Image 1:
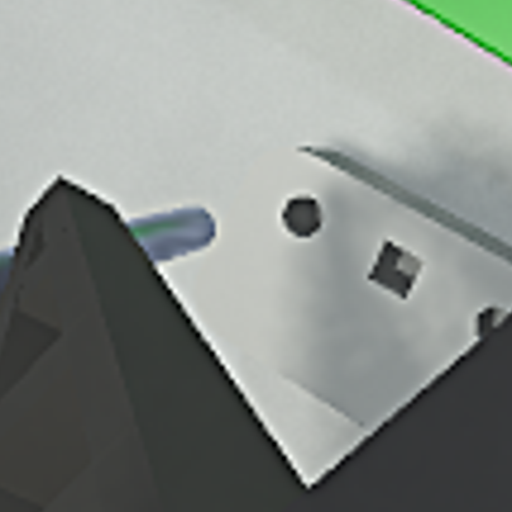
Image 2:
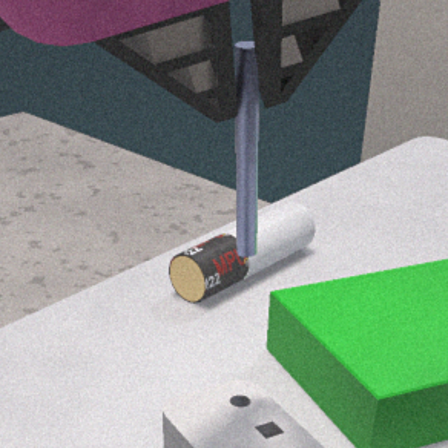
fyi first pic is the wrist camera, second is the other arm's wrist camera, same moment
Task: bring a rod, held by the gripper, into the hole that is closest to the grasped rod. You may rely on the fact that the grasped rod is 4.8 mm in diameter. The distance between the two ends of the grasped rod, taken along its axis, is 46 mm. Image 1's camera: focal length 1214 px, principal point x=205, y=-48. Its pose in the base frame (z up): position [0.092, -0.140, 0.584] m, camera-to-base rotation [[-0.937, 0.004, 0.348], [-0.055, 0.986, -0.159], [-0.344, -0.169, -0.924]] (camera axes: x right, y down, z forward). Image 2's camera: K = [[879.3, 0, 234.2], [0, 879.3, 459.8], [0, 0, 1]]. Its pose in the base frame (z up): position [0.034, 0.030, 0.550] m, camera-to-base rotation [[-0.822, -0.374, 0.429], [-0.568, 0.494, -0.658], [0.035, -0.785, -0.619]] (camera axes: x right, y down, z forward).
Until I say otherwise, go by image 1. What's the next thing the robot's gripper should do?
Tilt the rod's rear end 3° up in the image, pivoting on its tip. Then push it straight in.
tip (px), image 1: x=194, y=227
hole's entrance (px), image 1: x=302, y=216
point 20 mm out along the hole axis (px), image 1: x=258, y=221
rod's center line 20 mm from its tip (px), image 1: x=114, y=250
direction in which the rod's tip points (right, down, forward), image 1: [0.36, 0.11, 0.93]
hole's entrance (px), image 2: x=240, y=401
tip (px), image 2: x=246, y=252
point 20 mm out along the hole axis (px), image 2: x=243, y=334
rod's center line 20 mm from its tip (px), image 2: x=246, y=169
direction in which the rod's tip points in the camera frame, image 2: [0.01, 0.76, 0.65]
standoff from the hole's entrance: 42.0 mm
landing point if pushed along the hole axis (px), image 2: x=240, y=400
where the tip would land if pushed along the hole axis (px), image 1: x=301, y=215
